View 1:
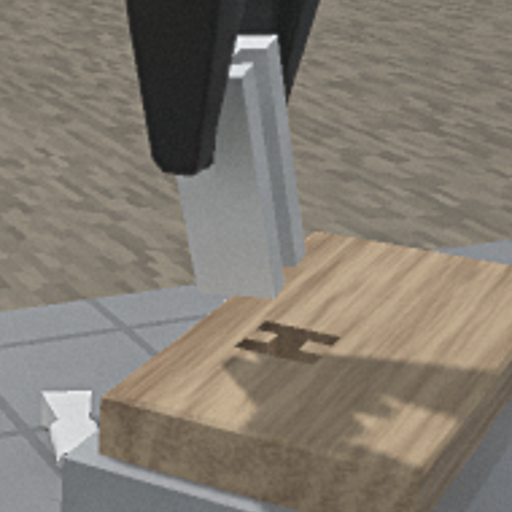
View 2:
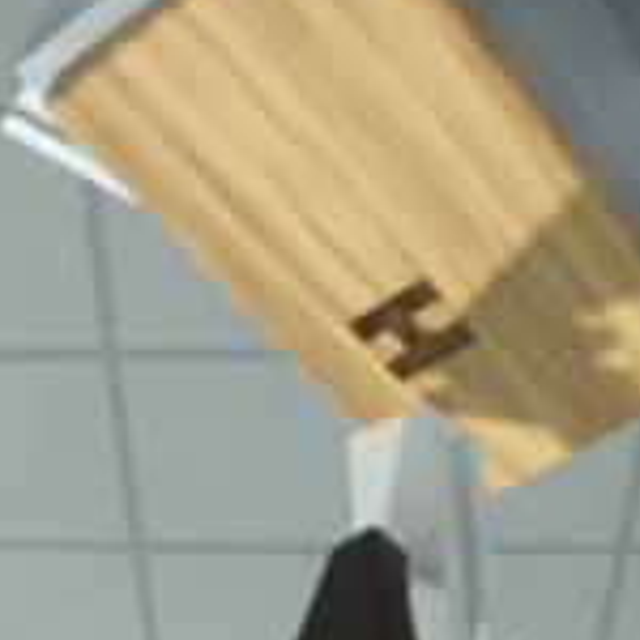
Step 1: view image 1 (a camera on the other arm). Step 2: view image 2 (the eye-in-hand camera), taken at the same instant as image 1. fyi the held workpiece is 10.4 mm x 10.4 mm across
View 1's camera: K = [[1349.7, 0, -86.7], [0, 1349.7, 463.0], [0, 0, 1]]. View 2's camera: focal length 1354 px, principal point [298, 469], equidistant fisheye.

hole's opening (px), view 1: [288, 342]
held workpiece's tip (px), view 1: [251, 273]
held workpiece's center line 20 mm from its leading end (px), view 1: [229, 132]
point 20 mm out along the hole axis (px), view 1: [305, 197]
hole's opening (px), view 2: [412, 331]
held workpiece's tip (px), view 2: [415, 439]
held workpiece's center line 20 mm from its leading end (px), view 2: [429, 605]
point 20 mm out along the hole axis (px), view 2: [419, 449]
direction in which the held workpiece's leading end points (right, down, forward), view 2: [-0.03, -0.86, 0.51]
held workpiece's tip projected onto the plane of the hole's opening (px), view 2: [411, 378]
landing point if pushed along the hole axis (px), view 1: [243, 349]

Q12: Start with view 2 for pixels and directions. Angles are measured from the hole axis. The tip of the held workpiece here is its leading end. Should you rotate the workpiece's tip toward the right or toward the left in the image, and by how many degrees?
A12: Toward the right, 2°

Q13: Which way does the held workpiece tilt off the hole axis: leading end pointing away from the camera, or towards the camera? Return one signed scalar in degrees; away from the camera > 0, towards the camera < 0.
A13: -17

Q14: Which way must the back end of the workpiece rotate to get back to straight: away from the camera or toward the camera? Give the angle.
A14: Toward the camera, 17°

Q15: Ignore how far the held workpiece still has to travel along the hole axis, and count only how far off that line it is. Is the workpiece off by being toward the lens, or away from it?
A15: Away from the lens, 7 mm.

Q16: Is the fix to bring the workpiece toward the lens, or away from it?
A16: Toward the lens, 7 mm.

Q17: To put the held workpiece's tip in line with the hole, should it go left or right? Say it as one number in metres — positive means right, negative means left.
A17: 0.000

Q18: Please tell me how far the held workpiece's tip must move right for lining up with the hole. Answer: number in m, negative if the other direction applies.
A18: 0.000
